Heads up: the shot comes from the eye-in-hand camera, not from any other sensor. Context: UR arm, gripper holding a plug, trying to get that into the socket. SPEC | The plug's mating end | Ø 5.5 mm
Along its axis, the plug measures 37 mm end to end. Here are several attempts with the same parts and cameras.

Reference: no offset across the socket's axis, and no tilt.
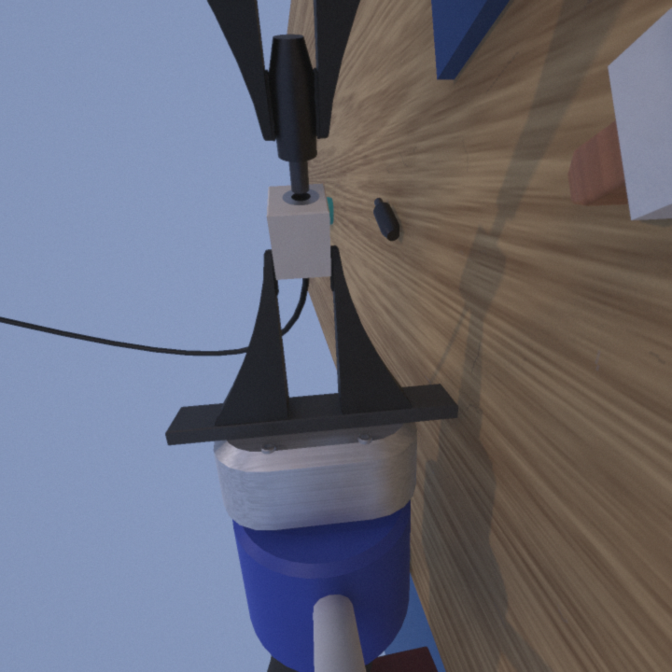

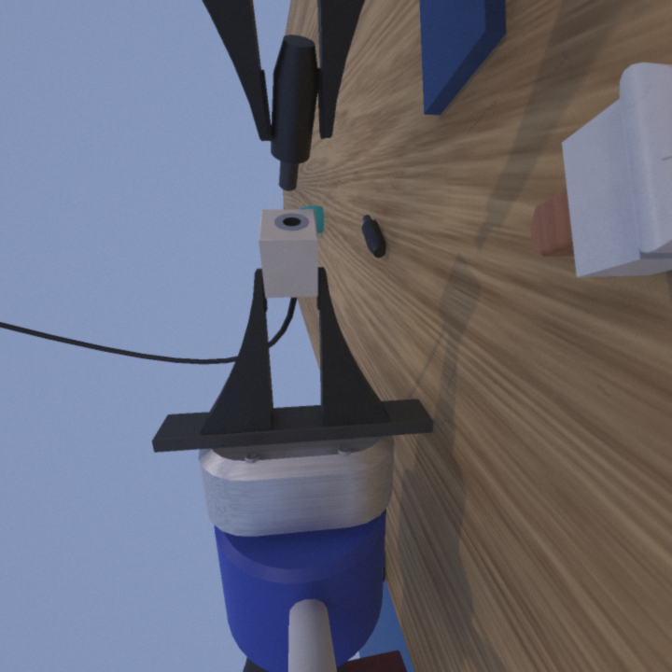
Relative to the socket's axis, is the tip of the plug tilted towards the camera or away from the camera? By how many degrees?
9 degrees away
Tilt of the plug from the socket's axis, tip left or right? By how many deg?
7 degrees left
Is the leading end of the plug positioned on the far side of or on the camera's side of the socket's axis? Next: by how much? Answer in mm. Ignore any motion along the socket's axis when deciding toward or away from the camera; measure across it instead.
1.2 mm to the far side
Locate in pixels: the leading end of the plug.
(287, 187)
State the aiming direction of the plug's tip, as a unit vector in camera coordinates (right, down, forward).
[-0.18, 0.58, 0.79]
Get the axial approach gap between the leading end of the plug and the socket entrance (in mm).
10.8

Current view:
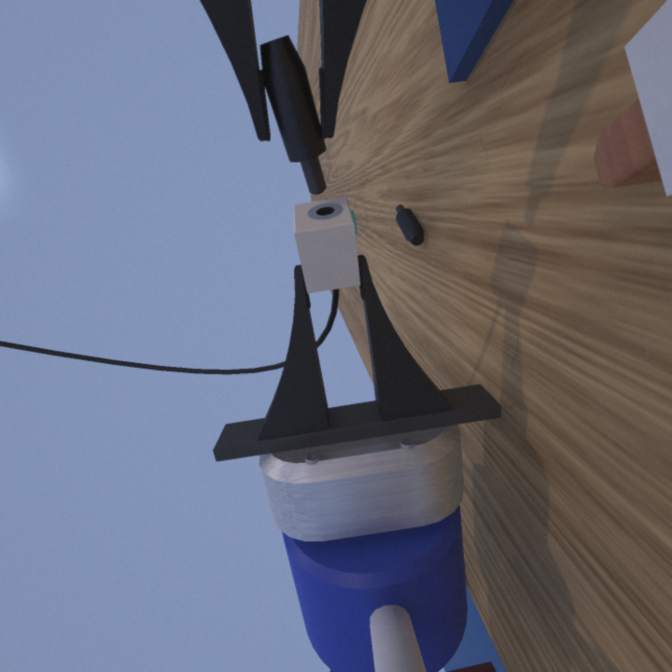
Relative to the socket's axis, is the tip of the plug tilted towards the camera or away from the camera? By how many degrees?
3 degrees towards
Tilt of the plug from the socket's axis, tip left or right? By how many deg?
7 degrees right
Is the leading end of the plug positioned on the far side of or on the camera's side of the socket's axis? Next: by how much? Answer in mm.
1.4 mm to the camera's side
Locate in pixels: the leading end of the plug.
(318, 191)
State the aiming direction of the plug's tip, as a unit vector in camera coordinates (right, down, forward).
[0.26, 0.72, 0.64]
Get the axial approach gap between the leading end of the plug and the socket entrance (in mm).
7.0

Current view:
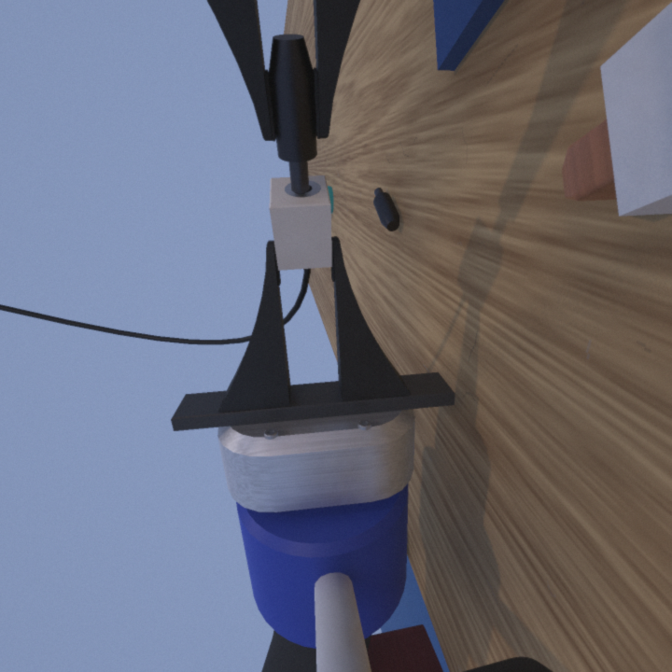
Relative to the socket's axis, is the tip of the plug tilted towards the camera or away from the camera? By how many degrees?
0 degrees
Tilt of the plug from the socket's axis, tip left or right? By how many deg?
0 degrees
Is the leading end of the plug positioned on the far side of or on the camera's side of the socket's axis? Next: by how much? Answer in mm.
3.4 mm to the camera's side
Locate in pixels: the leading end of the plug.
(300, 191)
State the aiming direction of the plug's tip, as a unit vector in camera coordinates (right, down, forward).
[0.01, 0.68, 0.74]
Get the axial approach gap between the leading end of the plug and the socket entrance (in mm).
0.7

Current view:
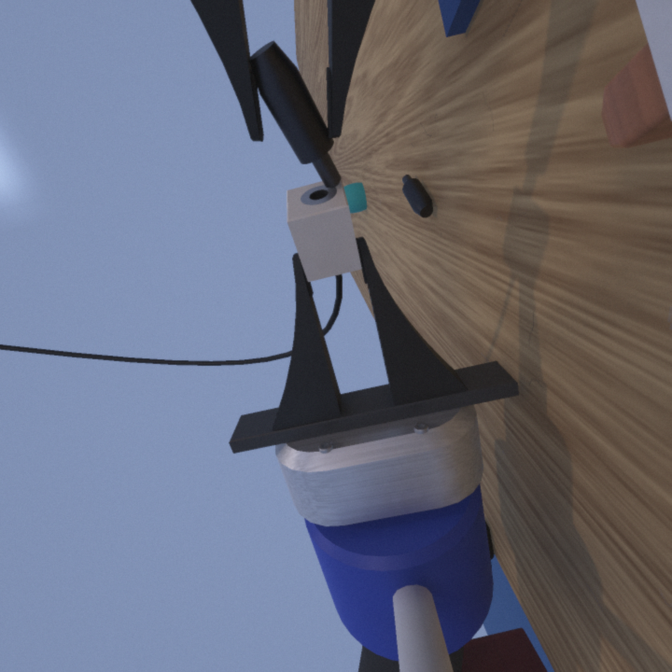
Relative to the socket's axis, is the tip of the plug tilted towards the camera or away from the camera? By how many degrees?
1 degree away
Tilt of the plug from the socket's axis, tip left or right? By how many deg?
15 degrees right
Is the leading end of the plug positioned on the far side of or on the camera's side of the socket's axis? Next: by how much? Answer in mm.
2.2 mm to the far side
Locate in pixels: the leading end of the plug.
(334, 183)
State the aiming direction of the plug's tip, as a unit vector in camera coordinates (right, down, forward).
[0.46, 0.56, 0.69]
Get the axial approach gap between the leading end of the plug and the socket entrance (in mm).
1.0

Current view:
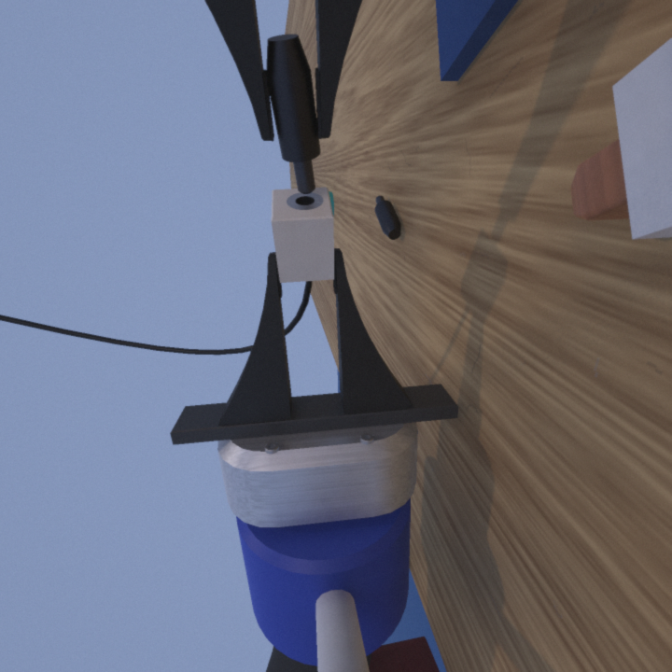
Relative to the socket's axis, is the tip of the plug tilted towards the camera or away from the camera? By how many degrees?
0 degrees
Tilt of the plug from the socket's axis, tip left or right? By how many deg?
5 degrees right
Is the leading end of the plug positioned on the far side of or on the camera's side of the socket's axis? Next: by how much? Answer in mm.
0.8 mm to the far side
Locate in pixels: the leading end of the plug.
(307, 191)
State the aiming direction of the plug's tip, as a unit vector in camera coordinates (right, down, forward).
[0.09, 0.67, 0.73]
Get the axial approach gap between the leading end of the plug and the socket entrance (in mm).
2.7

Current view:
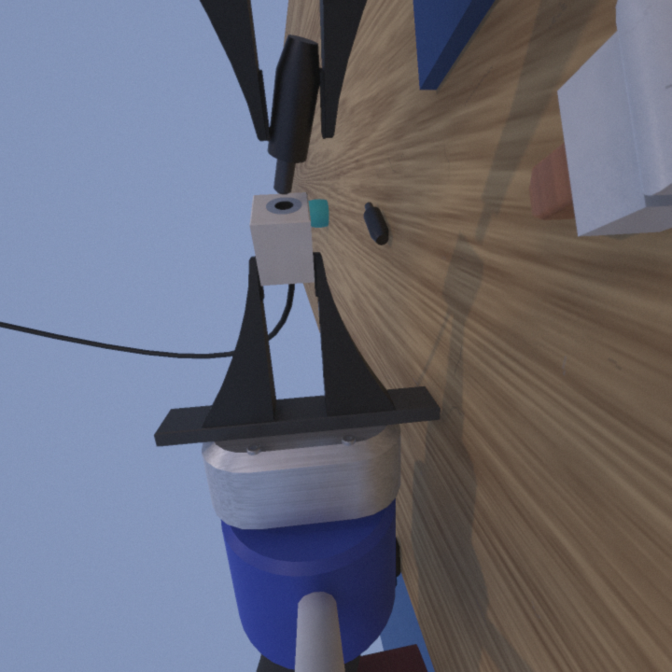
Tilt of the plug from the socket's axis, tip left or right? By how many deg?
14 degrees left
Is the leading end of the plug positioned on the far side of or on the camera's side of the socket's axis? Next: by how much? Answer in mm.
2.0 mm to the camera's side
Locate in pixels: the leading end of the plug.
(282, 191)
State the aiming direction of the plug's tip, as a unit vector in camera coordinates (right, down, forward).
[-0.23, 0.70, 0.68]
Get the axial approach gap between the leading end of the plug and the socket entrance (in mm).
5.4

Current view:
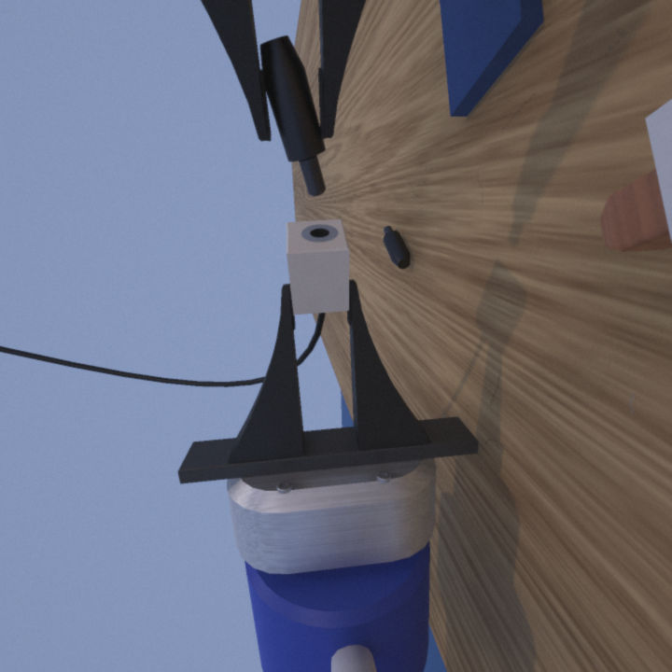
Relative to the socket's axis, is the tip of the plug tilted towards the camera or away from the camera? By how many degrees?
8 degrees towards
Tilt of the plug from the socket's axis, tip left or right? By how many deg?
14 degrees right
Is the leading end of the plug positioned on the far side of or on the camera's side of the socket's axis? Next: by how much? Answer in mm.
5.0 mm to the far side
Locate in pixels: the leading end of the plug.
(318, 193)
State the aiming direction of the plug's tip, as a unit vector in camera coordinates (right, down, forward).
[0.26, 0.78, 0.56]
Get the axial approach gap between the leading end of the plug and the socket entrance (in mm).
10.1
